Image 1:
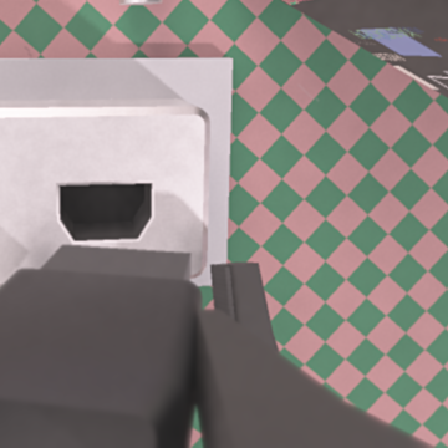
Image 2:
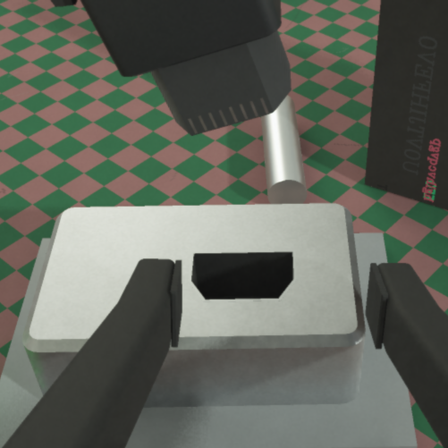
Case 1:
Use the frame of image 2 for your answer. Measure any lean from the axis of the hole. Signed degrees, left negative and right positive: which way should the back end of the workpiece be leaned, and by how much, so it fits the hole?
+18°
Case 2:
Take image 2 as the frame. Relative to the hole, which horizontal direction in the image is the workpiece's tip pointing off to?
Right
